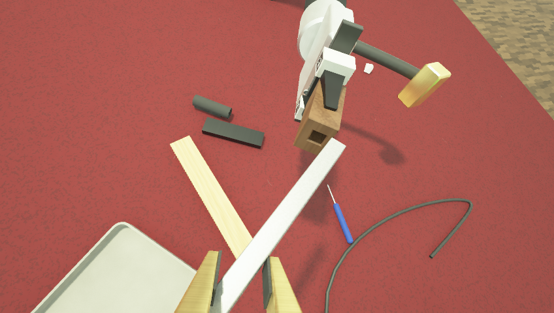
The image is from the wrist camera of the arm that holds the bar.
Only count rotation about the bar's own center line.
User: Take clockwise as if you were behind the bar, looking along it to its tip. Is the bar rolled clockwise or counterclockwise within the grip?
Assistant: counterclockwise
